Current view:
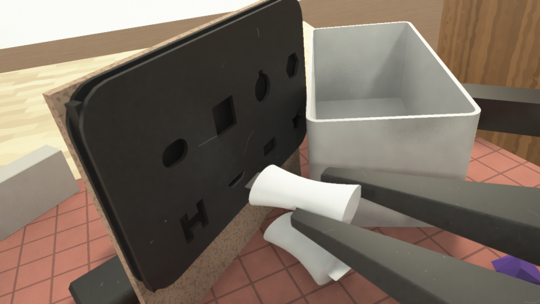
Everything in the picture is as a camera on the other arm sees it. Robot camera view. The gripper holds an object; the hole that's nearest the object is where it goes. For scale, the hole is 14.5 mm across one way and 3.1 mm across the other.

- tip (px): (251, 181)
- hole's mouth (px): (237, 179)
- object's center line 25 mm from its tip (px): (294, 192)
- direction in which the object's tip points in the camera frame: [-0.87, -0.19, 0.46]
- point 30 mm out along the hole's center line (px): (286, 194)
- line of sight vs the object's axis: 61 degrees
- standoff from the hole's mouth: 9 mm
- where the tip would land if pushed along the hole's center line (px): (236, 177)
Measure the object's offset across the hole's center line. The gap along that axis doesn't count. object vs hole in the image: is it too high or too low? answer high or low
high
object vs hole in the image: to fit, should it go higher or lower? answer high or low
low
